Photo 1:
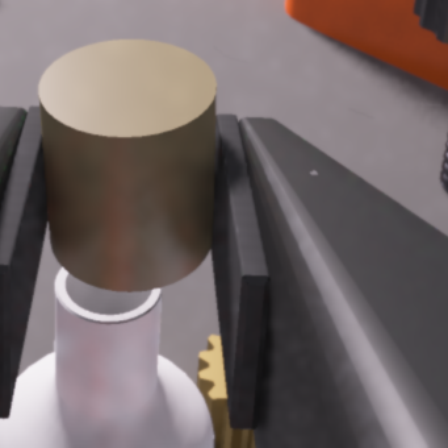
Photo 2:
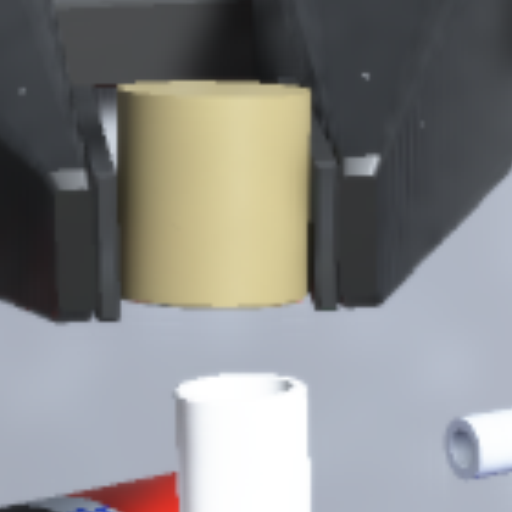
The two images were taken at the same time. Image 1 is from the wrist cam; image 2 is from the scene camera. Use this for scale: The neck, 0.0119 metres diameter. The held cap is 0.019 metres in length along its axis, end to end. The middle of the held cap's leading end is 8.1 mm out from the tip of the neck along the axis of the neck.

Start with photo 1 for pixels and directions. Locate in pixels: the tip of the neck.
(109, 283)

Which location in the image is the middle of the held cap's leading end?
(131, 233)

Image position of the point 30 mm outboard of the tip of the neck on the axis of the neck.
(117, 39)

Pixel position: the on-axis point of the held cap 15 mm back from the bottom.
(128, 114)

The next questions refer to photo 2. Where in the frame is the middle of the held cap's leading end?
(210, 297)

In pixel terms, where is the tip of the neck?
(240, 387)

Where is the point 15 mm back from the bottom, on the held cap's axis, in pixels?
(213, 129)

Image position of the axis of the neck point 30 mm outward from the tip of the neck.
(228, 53)

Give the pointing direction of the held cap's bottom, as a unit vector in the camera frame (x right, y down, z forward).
[-0.02, 0.98, 0.20]

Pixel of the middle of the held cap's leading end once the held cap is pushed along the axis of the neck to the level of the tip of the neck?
(213, 385)

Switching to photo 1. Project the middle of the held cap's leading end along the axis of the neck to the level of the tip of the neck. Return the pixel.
(128, 294)

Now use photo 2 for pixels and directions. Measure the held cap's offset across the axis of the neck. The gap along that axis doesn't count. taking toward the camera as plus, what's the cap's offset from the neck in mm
-1 mm

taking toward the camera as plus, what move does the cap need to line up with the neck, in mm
+1 mm

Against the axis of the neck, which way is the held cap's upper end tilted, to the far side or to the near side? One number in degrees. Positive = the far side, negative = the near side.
+3

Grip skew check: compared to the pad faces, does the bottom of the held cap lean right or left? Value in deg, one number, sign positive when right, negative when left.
-3

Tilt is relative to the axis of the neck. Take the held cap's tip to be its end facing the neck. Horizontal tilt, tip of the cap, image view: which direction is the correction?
Right
